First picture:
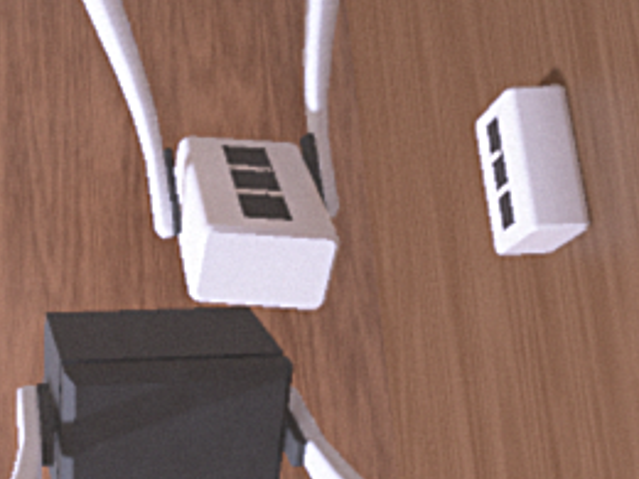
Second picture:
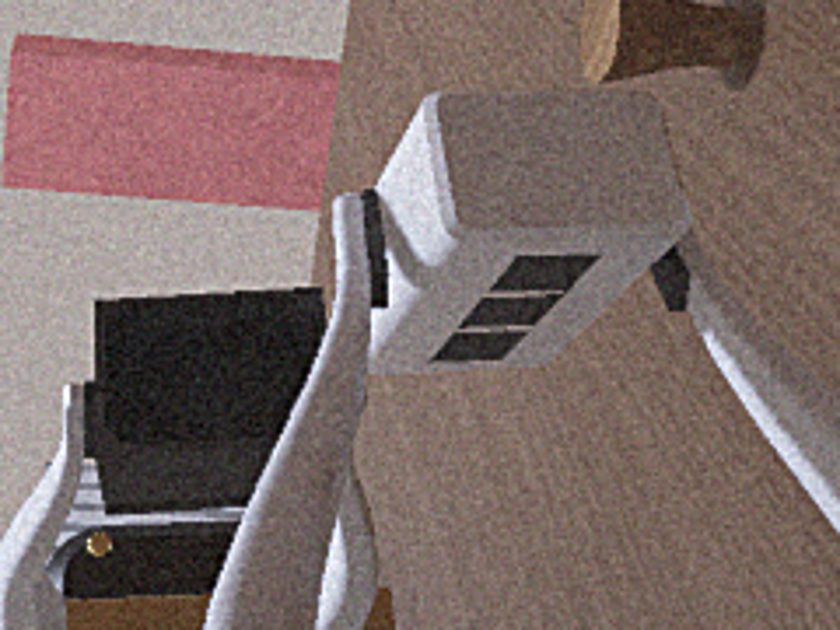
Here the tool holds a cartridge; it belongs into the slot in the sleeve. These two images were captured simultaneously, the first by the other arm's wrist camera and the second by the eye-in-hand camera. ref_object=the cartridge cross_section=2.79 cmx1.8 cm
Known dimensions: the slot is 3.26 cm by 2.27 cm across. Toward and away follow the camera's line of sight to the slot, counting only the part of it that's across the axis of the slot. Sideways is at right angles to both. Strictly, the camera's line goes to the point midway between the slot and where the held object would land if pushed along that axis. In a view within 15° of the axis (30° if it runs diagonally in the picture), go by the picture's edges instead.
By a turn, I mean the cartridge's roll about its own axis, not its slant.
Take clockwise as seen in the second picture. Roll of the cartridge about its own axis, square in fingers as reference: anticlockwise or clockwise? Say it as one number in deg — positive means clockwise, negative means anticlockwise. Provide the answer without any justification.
-6.4

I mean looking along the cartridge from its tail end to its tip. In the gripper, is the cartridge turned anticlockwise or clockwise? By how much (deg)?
6.4° anticlockwise
